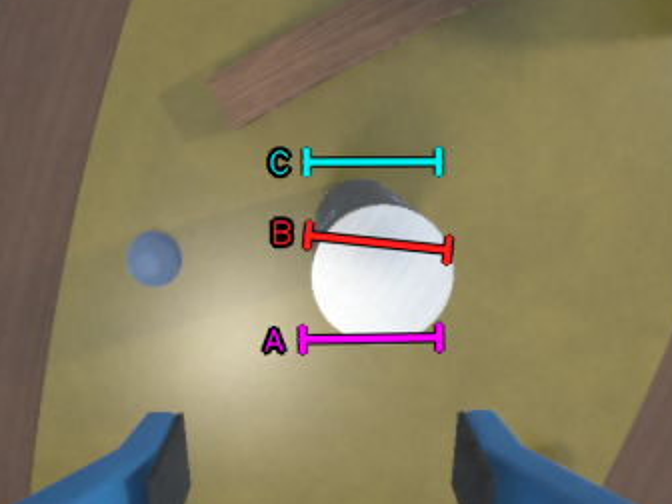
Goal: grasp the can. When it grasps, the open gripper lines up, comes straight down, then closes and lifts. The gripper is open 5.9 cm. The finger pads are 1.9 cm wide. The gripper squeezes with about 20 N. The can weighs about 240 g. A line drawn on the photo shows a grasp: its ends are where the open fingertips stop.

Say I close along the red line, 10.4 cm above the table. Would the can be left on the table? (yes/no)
no
